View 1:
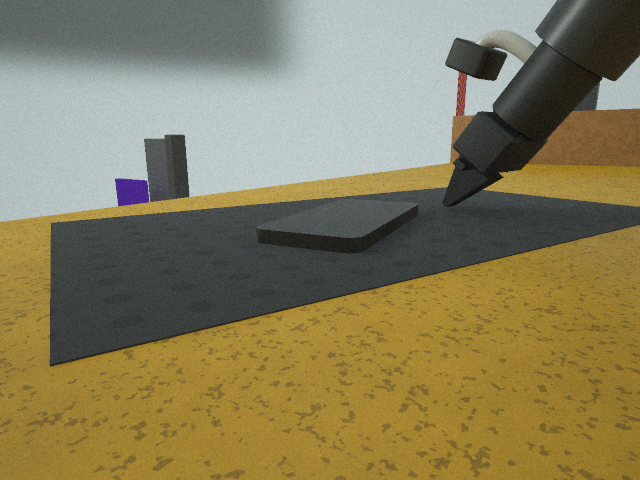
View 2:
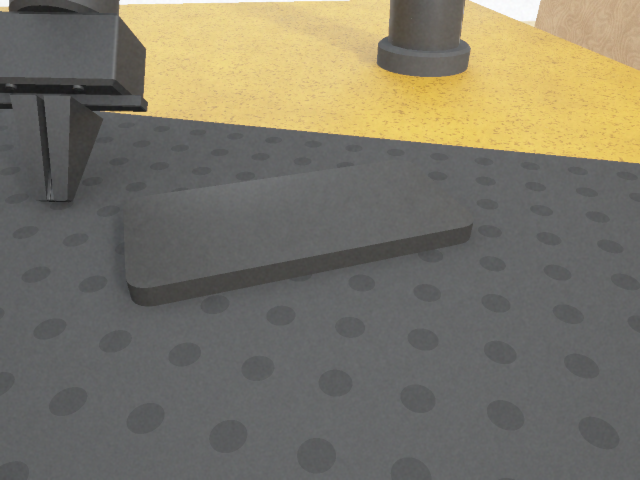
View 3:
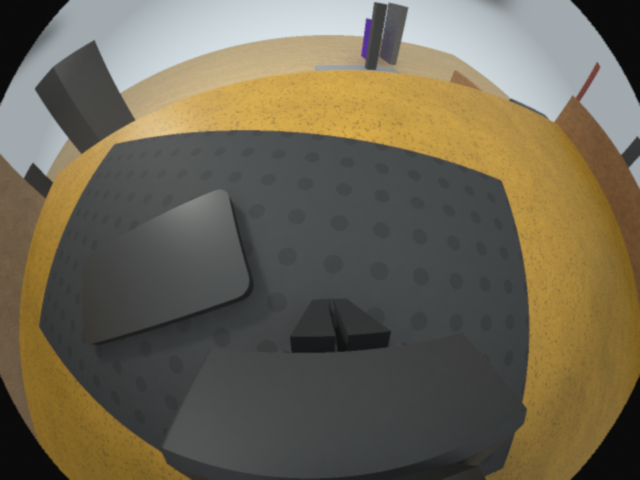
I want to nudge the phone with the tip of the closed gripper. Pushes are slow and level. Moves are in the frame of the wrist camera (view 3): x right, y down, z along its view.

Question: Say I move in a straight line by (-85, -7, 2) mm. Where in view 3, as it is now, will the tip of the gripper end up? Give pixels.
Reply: (188, 282)

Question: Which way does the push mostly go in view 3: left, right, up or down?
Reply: left

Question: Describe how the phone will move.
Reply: It slides along with almost no turn.
